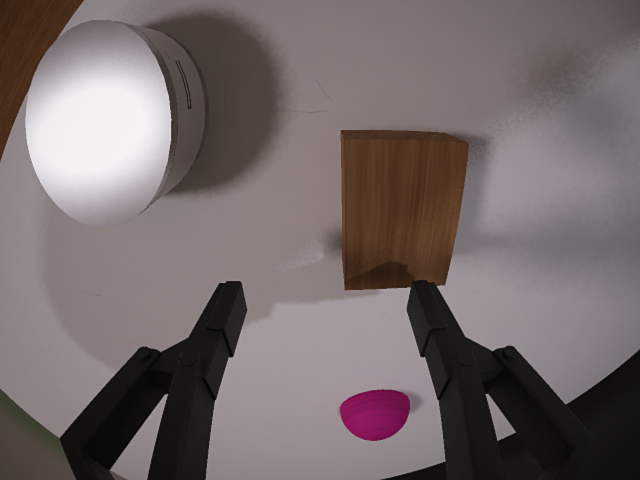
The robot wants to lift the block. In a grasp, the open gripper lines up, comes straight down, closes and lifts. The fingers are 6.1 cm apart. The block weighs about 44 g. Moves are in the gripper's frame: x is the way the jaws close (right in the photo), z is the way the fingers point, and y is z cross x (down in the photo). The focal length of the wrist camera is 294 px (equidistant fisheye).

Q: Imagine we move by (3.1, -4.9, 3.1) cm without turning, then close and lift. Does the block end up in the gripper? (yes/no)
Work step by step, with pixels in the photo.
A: Open fingertips: (325, 143) and (471, 150)
Their height above the table: 1.1 cm
Way in: clear.
The fingers overlap it by 1.4 cm from their tips.
Width at the pads: 4.5 cm
Once gripped, the pads press on it head-on.
Weight: about 44 g
Center of mass: (397, 209), 2.9 cm horizontally from the middle of where it's gripped
The pads can hold that.
Answer: yes
